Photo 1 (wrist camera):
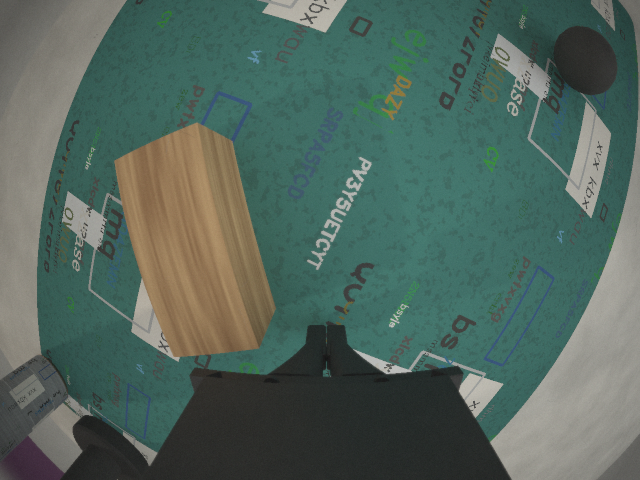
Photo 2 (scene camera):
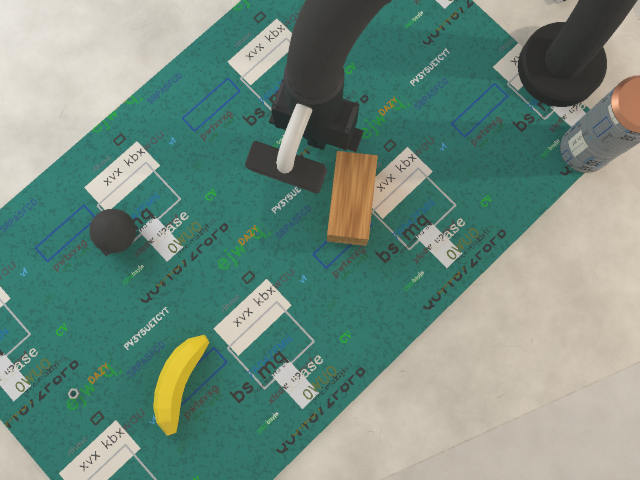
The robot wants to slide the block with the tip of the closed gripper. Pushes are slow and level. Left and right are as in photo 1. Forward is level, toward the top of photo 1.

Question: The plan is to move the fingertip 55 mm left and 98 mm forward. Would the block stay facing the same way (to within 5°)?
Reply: No.

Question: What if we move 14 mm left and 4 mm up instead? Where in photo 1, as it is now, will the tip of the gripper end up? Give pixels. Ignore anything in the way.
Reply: [297, 336]
